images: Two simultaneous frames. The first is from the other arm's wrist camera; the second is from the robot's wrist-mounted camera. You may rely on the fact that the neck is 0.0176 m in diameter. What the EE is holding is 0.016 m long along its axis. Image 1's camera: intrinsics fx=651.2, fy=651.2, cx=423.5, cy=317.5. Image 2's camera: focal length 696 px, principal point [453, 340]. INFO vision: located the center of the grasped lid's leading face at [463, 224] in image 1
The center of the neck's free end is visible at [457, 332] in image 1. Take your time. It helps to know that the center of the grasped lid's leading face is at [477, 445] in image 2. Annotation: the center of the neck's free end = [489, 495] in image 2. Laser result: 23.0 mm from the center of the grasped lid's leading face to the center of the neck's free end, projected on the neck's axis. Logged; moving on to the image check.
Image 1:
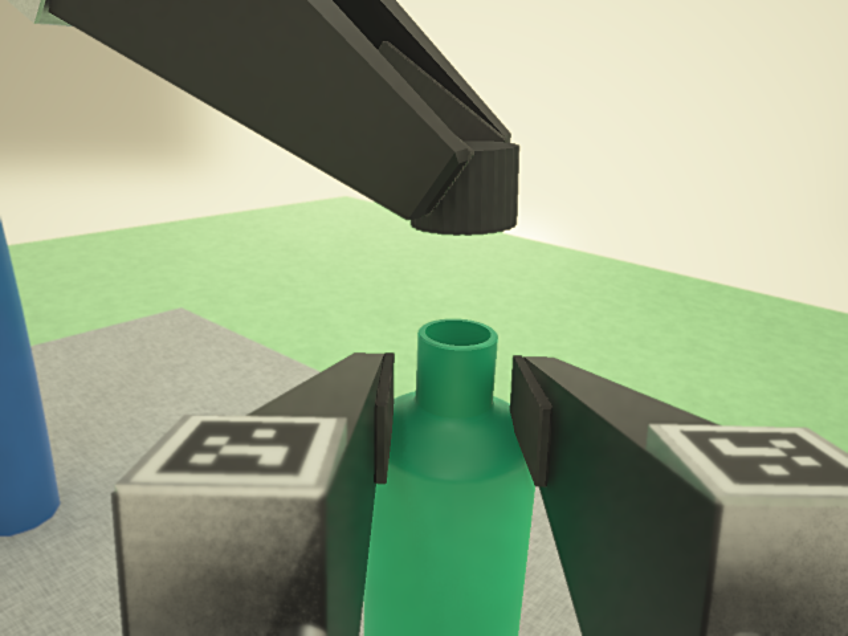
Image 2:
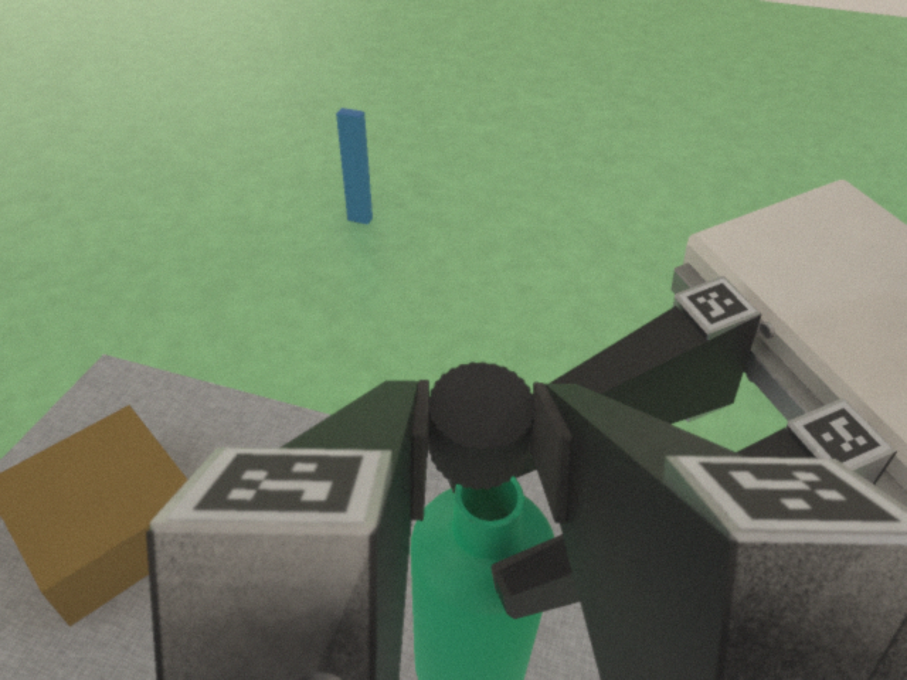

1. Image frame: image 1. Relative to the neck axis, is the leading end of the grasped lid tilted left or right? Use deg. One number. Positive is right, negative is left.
3
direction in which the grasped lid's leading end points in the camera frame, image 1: [0.02, 0.94, 0.34]
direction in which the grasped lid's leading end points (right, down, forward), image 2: [-0.02, 0.66, 0.75]
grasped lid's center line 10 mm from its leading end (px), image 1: [463, 176]
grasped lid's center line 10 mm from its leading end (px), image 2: [480, 419]
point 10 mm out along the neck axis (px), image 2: [492, 472]
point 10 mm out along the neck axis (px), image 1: [460, 289]
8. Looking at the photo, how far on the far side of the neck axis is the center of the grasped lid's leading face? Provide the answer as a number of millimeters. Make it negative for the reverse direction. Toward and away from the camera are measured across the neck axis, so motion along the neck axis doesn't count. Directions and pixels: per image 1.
4
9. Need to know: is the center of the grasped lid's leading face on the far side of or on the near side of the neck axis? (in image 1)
far side
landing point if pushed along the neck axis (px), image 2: [473, 500]
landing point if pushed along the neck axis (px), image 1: [457, 325]
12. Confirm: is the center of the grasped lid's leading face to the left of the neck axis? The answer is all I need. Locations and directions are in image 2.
yes
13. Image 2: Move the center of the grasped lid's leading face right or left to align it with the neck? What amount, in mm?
4 mm right
